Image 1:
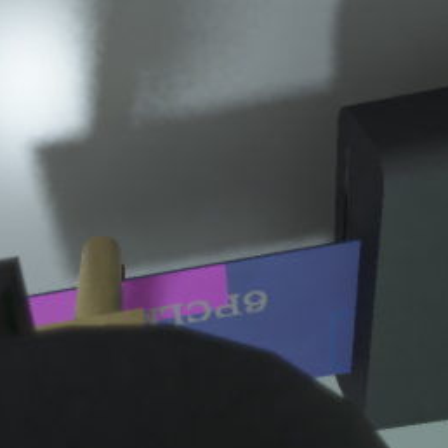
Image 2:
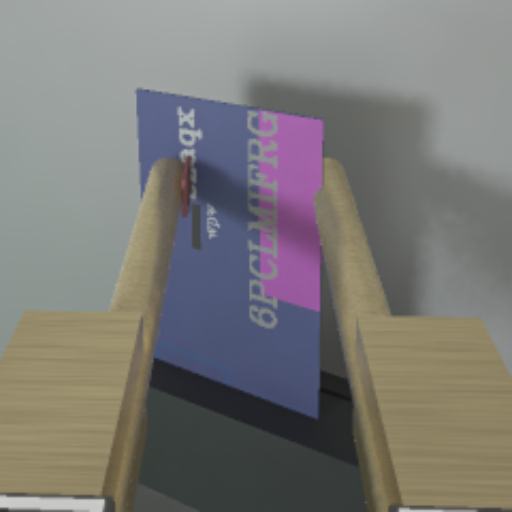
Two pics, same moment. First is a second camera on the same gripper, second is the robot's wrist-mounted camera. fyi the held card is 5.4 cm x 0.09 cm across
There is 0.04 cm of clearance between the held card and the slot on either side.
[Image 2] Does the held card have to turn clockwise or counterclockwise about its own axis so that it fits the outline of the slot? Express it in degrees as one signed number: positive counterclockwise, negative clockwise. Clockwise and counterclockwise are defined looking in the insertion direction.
1
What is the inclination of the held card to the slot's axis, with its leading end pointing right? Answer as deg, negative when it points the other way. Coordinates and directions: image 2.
0
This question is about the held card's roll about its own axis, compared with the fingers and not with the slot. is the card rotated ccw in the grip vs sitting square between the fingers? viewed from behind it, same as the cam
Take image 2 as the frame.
no
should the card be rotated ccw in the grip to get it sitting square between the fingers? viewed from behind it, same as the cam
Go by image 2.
yes
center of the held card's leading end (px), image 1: x=355, y=311
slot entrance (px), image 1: x=344, y=231
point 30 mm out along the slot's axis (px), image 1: x=230, y=251
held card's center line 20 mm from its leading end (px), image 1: x=280, y=323
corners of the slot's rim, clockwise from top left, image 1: x=346, y=147, x=349, y=151, x=342, y=302, x=340, y=298
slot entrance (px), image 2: x=305, y=384
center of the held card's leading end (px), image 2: x=228, y=384
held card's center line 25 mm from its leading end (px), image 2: x=227, y=308
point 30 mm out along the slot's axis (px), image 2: x=306, y=292
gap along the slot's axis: 0.1 mm
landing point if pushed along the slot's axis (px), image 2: x=228, y=384
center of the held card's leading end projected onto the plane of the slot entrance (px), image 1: x=355, y=311
